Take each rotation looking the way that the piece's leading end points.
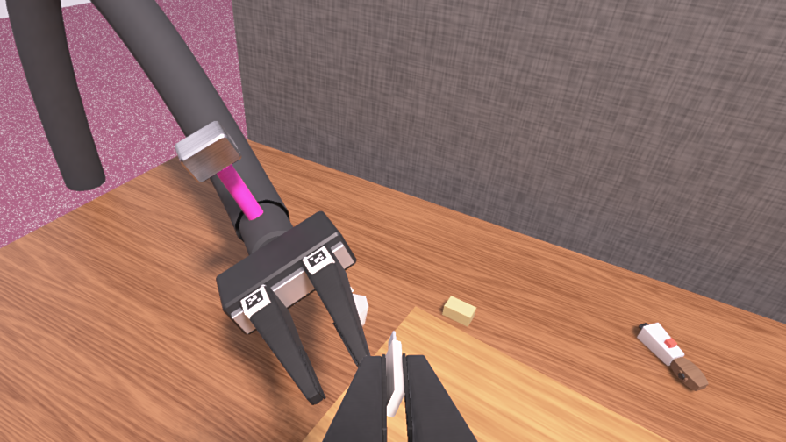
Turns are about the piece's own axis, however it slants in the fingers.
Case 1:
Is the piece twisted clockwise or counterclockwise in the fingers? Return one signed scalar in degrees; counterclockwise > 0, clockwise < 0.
-23

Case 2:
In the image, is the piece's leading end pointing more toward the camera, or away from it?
Away

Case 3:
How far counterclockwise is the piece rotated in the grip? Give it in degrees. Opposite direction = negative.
-23
